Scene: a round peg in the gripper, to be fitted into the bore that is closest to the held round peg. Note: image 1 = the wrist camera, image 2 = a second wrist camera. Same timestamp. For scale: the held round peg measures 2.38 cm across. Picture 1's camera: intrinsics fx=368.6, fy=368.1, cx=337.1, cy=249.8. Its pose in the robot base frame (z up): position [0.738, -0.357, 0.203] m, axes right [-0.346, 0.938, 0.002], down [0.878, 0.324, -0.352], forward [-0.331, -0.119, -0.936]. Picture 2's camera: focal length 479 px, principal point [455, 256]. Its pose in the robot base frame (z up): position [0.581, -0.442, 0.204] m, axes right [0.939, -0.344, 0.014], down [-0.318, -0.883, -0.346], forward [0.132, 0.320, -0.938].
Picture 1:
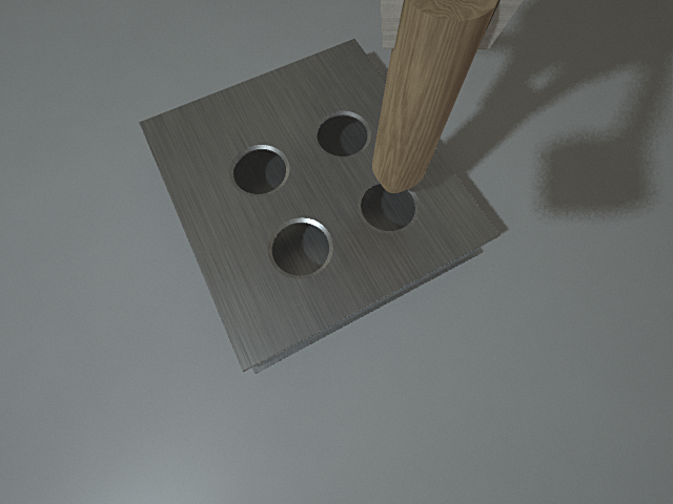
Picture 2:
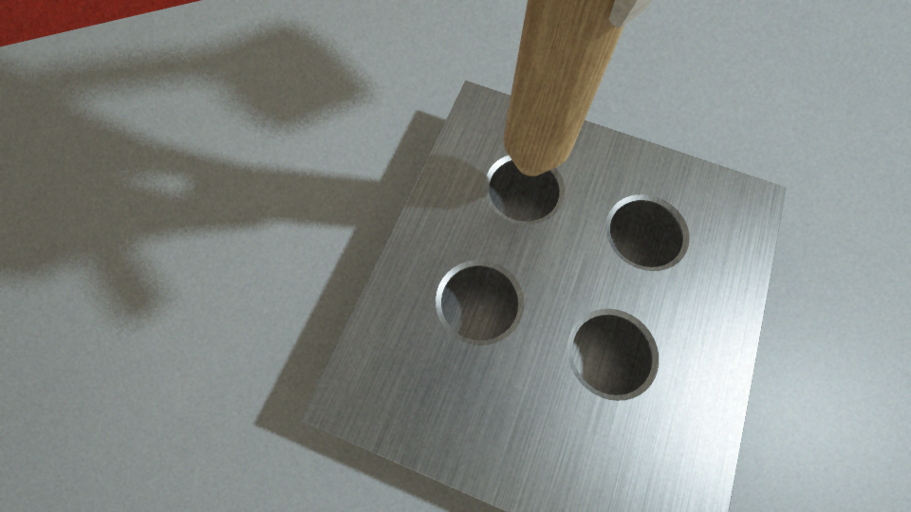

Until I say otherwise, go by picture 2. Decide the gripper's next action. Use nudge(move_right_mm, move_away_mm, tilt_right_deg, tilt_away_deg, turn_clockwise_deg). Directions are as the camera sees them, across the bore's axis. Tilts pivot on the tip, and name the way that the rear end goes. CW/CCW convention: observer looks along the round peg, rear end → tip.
nudge(0.4, 0.9, 0, 0, 0)
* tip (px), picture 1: [393, 182]
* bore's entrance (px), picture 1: [388, 205]
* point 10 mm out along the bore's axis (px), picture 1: [391, 195]
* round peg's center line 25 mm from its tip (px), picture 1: [403, 151]
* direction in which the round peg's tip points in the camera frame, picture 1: [-0.01, 0.35, 0.94]
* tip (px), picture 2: [531, 162]
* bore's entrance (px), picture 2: [524, 187]
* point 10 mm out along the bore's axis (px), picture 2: [528, 175]
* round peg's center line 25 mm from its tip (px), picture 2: [543, 121]
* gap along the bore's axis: 21.0 mm
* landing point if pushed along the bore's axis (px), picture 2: [523, 189]
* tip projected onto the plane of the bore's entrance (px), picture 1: [388, 203]
